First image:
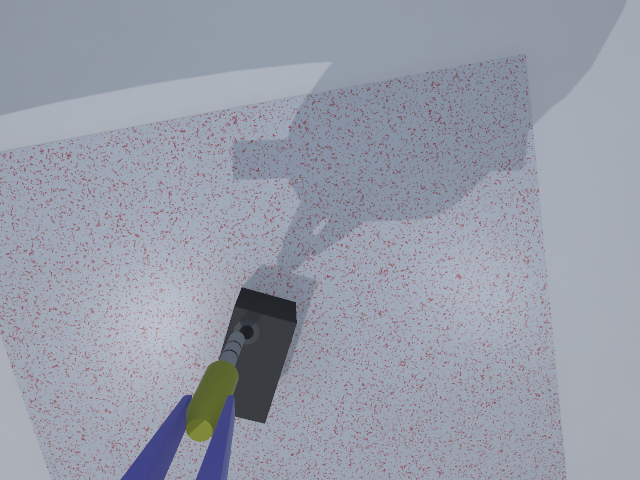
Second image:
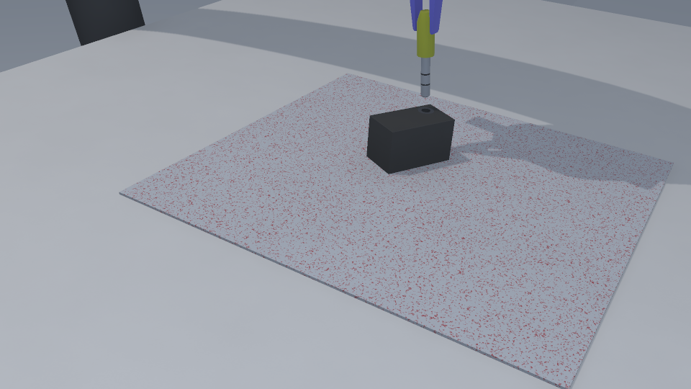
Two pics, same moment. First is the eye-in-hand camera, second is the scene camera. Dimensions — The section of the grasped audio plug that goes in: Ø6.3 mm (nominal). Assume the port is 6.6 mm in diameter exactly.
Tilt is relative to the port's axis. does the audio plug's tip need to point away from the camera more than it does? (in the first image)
yes

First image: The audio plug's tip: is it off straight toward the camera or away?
Toward, by 5°.

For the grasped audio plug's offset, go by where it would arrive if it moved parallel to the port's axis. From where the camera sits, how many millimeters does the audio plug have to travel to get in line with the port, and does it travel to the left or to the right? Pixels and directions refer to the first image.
3.2 mm, to the right

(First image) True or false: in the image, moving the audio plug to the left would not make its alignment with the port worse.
False

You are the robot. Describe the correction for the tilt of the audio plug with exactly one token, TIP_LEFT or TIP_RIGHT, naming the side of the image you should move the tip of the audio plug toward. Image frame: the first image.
TIP_LEFT

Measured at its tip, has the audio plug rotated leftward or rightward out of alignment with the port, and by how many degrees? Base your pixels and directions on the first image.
Rightward, 3°

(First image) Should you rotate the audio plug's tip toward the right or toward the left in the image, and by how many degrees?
Toward the left, 3°
